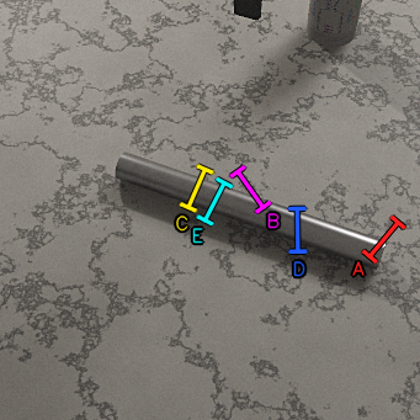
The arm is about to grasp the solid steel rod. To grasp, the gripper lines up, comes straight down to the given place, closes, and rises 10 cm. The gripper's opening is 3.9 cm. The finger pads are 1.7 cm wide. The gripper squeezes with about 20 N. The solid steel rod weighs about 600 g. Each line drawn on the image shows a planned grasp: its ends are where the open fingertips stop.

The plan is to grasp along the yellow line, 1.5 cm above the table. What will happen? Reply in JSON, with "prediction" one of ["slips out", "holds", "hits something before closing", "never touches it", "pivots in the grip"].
{"prediction": "slips out"}
